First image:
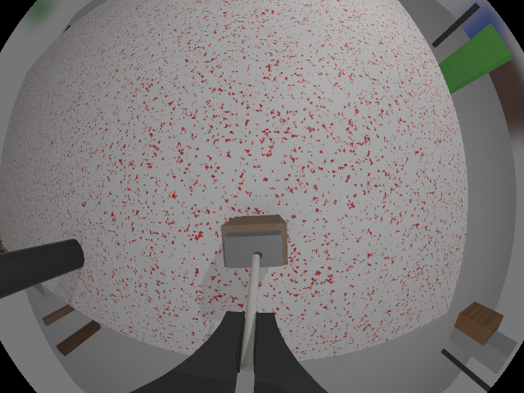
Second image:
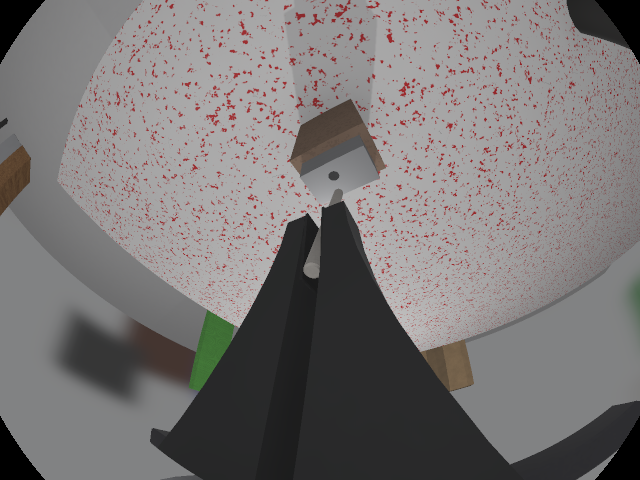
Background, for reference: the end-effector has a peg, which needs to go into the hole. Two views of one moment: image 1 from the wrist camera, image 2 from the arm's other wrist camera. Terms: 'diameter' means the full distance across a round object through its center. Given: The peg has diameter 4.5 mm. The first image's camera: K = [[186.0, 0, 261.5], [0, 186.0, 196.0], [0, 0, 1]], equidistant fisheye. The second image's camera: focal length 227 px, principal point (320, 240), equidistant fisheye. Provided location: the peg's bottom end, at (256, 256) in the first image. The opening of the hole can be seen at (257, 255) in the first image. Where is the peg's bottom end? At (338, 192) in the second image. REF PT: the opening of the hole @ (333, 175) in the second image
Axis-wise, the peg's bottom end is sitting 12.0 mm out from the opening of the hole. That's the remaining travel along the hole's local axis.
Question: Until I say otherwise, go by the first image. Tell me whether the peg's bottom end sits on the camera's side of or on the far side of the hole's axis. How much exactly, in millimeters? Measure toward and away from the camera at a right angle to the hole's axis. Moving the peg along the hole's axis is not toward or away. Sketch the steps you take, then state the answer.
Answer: The first image: tip at (256, 256), hole at (257, 255)
The second image: tip at (338, 192), hole at (333, 175)
Let g be the gap along the axis, d the offset away from the first image's camera, and s the offset to the right in the first image
s ≈ -1.0 mm
In the first image it looks 0.7 mm out along the axis: 0.3 g + 0.95 d + 0.01 s = 0.7
In the second image it looks 8.4 mm out along the axis: 0.5 g - 0.83 d + 0.25 s = 8.4
Solving: g = 12.2 mm, d = -3.1 mm
=> camera's side, 3.1 mm
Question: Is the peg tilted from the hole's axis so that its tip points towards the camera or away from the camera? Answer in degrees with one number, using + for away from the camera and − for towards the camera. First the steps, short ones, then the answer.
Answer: If it were straight, the peg would be seen about 18° from end-on
It's seen about 38° from end-on
Its rear end leans 38 - 18 = 20° away from the camera, so its tip points towards the camera
=> -20
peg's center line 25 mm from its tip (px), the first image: (253, 288)
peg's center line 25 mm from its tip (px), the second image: (332, 210)
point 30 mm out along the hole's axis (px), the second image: (335, 212)
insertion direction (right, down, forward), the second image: [0.02, -0.72, 0.69]
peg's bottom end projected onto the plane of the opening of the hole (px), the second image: (337, 180)
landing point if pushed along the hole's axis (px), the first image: (256, 250)
